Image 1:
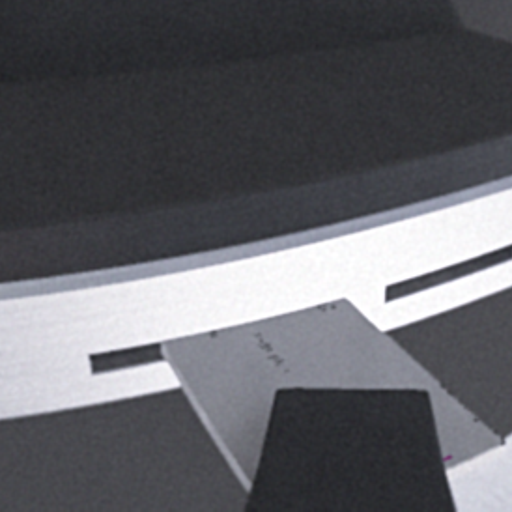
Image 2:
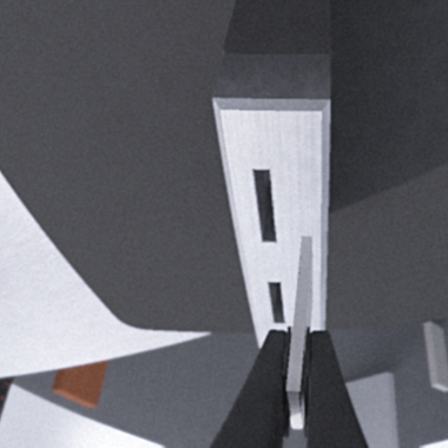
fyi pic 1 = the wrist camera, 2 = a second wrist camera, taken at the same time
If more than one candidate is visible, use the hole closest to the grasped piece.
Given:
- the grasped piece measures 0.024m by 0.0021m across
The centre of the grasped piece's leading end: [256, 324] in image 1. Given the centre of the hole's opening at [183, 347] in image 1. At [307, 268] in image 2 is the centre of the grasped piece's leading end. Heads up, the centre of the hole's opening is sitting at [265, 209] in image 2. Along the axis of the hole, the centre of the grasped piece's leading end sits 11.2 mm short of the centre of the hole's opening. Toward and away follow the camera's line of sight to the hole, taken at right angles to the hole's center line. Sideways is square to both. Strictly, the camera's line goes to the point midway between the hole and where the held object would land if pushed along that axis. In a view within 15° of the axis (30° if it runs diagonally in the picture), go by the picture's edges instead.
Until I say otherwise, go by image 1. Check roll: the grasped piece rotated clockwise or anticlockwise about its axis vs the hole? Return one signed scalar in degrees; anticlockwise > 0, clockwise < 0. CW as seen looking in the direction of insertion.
0

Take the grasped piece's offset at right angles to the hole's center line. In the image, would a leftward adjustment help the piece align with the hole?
Yes

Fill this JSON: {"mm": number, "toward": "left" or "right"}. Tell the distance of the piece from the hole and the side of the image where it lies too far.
{"mm": 9.4, "toward": "right"}

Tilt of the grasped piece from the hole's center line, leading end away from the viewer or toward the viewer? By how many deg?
toward, 2°

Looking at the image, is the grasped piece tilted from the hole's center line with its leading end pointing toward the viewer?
yes

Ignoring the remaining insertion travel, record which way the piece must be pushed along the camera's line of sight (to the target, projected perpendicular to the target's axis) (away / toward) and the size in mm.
Away, 5.6 mm

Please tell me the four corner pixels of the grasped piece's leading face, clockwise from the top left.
[160, 338], [345, 294], [344, 307], [161, 352]

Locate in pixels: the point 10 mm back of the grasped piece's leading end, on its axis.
[294, 371]

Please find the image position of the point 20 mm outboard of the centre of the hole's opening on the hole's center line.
[244, 435]

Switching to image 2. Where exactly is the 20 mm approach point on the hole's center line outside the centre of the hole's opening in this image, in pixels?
[258, 288]

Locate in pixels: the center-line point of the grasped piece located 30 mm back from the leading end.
[296, 402]

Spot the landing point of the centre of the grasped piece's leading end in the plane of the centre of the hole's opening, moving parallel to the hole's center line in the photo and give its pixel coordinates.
[308, 226]

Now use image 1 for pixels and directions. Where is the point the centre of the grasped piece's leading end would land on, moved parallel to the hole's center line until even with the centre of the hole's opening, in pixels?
[221, 282]

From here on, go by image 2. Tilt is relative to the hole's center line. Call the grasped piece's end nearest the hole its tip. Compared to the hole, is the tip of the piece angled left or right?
Right.

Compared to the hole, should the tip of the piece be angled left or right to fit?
Left.
